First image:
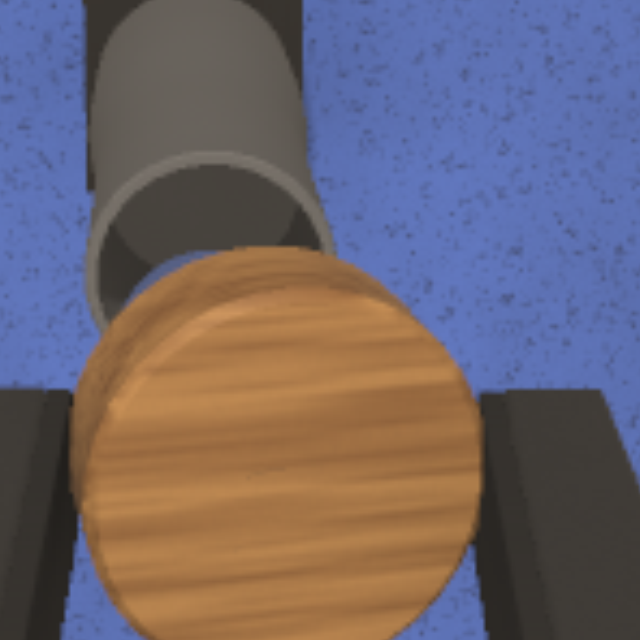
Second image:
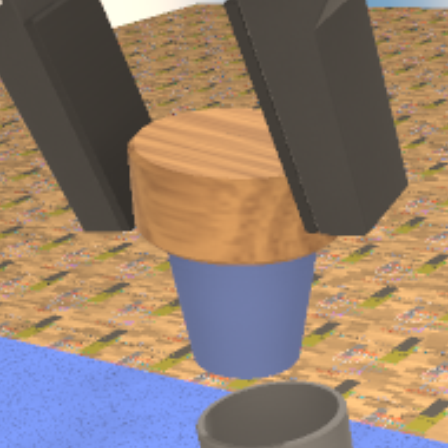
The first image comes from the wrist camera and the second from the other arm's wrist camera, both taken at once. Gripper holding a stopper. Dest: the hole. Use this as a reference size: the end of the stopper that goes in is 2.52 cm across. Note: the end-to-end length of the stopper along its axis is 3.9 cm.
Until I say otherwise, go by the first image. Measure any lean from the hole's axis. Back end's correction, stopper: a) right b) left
b
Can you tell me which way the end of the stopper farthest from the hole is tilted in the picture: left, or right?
Right
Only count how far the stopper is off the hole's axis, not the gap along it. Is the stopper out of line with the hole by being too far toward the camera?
No
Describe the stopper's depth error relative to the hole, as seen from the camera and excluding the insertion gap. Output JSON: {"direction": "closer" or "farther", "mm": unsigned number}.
{"direction": "farther", "mm": 2.4}
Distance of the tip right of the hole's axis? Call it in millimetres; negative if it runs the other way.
-1.2
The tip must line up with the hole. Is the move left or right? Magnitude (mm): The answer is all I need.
Right, 1.2 mm
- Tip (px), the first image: [205, 338]
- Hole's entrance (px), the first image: [211, 275]
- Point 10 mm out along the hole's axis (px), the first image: [214, 304]
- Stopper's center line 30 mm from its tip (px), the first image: [269, 450]
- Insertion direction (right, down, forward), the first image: [-0.06, -0.17, 0.98]
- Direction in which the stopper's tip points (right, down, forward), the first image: [-0.23, -0.16, 0.96]
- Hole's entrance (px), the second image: [271, 413]
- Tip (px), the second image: [246, 352]
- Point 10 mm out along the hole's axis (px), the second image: [262, 365]
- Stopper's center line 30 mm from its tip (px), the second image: [240, 194]
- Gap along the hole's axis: 13.4 mm
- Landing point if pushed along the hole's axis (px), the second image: [259, 418]
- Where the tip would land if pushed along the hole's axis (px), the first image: [202, 296]
